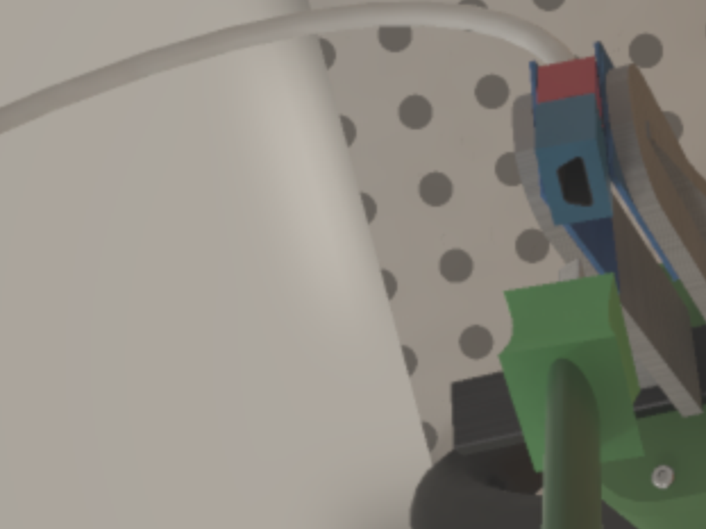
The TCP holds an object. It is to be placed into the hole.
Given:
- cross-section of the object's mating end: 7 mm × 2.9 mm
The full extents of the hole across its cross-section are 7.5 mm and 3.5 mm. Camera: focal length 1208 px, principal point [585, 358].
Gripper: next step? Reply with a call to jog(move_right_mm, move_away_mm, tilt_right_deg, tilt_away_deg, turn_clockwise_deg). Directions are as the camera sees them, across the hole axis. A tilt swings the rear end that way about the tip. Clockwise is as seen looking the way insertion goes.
jog(-0.1, 0.0, 0, 0, 0)
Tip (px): [574, 282]
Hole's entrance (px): [574, 183]
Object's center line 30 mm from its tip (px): [573, 459]
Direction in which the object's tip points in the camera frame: [0.00, -0.64, 0.77]
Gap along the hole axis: 22.0 mm
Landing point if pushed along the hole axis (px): [575, 183]
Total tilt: 0 deg
